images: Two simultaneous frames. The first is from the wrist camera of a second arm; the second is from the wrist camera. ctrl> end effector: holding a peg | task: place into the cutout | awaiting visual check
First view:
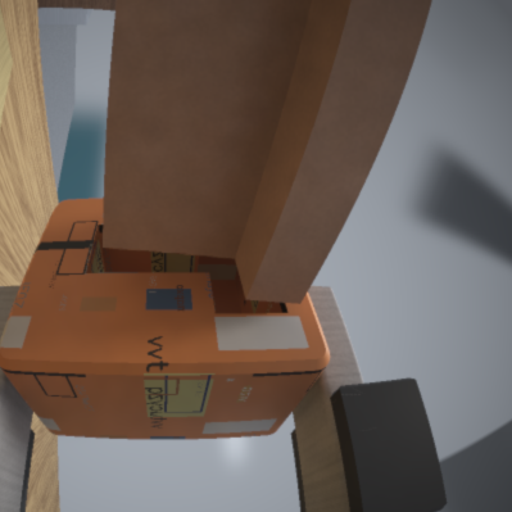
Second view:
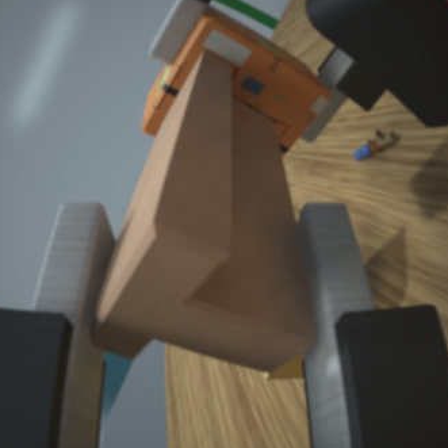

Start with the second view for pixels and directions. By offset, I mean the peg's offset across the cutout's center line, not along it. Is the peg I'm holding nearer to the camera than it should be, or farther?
It's nearer than it should be.

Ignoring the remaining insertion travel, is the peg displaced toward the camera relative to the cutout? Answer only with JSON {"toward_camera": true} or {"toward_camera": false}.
{"toward_camera": true}

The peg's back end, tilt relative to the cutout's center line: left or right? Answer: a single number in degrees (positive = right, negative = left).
-5

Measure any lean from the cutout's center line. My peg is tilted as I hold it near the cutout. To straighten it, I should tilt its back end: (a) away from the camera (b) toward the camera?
a

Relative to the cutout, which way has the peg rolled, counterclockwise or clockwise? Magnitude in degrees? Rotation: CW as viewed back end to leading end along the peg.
counterclockwise, 1°

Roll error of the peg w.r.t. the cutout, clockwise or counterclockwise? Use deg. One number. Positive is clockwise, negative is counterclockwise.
-1

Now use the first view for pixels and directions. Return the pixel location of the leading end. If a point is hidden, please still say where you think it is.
[194, 237]

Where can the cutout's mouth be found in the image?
[180, 245]

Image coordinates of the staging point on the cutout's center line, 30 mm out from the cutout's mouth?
[185, 129]

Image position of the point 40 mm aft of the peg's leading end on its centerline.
[232, 63]

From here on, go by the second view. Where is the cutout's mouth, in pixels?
[224, 114]

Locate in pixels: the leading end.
[223, 111]

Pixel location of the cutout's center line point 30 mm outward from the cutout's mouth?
[231, 149]

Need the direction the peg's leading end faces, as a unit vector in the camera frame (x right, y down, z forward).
[0.06, -0.65, 0.75]

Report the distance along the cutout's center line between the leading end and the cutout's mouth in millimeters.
4.9 mm

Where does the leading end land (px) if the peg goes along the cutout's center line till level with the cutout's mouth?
[222, 106]

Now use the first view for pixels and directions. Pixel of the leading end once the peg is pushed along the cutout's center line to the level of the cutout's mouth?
[192, 253]

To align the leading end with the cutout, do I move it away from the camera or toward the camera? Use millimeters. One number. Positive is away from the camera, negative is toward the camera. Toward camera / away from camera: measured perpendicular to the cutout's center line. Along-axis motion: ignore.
+2.6

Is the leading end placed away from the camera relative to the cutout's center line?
no
